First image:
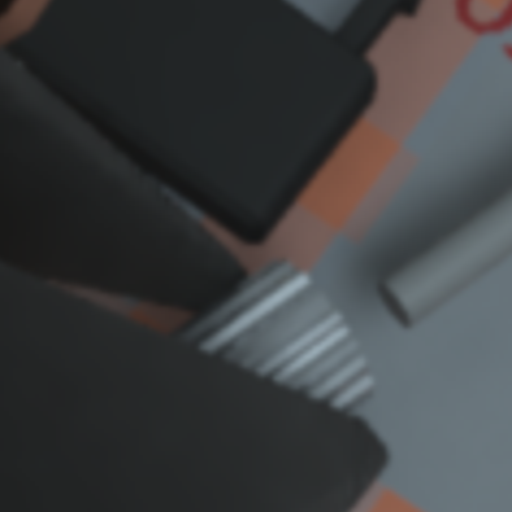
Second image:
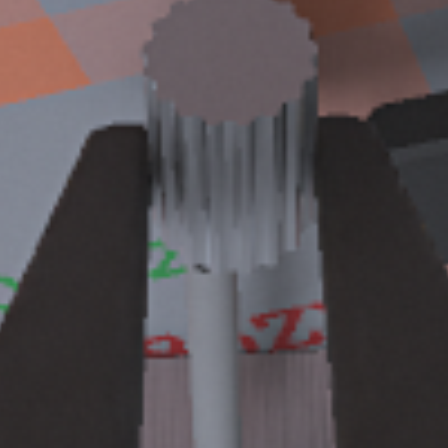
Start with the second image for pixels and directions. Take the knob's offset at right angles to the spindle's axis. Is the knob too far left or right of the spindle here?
right
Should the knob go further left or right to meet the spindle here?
left
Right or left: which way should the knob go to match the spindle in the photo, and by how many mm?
Left, 2.3 mm
